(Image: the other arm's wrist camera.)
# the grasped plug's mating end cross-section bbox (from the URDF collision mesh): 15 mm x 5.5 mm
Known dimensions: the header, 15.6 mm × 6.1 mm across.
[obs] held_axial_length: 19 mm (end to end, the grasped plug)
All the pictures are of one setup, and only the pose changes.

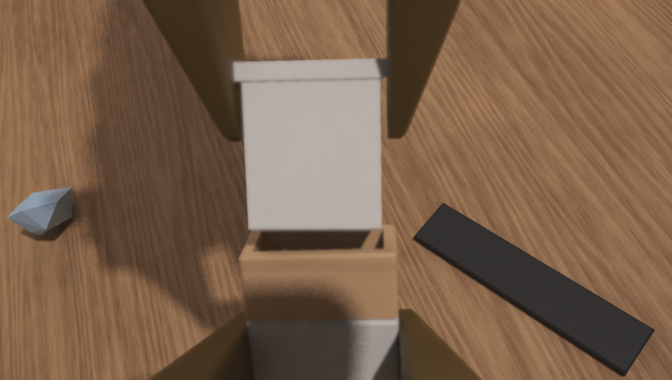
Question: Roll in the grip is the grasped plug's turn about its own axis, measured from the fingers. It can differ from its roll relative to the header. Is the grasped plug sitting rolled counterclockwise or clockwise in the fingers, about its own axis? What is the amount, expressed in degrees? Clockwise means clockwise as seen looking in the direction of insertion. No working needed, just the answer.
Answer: Clockwise, 1 deg
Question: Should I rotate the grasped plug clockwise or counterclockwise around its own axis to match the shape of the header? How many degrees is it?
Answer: Counterclockwise, 1 deg
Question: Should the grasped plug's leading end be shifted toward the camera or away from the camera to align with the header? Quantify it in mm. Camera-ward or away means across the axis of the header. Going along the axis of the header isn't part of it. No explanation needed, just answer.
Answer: Away, 3 mm
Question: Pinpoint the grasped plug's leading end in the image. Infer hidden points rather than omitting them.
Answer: x=317, y=225
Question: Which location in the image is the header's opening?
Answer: x=319, y=239
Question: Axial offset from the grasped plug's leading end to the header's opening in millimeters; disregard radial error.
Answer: 3 mm

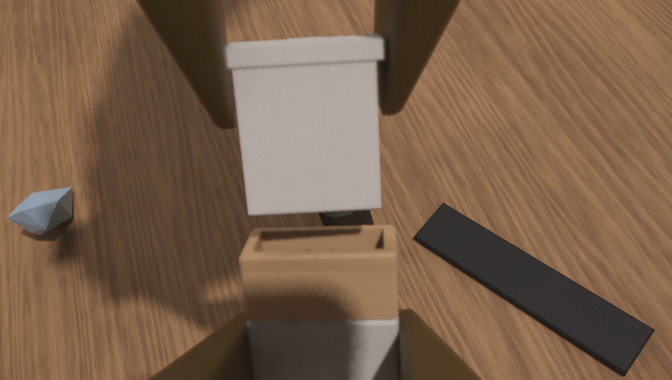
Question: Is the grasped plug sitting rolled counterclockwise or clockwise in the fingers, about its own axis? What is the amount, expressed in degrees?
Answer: Clockwise, 8 deg
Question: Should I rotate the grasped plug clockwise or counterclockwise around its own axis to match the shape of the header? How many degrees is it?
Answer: Clockwise, 3 deg
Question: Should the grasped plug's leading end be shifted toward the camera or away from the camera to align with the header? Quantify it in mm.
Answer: Away, 2 mm
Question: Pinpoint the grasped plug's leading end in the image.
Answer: x=315, y=205
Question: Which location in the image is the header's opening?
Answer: x=319, y=239
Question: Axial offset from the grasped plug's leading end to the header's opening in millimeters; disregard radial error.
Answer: 5 mm
